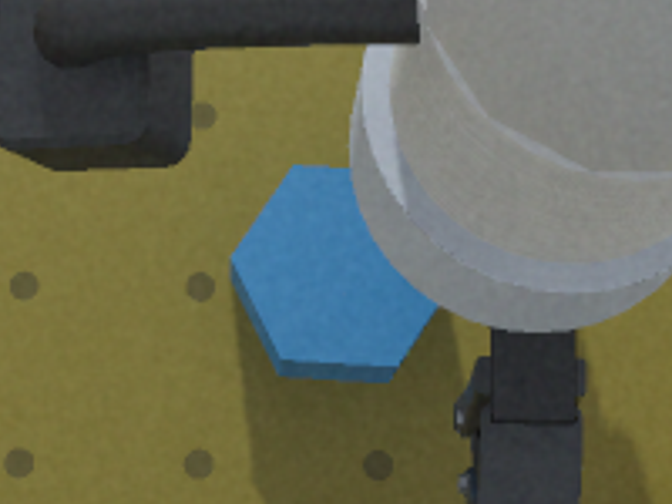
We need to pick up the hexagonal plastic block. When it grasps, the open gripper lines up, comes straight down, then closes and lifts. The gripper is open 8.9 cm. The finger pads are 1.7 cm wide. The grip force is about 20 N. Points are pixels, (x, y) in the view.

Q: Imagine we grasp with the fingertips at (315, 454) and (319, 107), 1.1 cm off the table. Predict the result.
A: It's held firmly, and lifts cleanly.
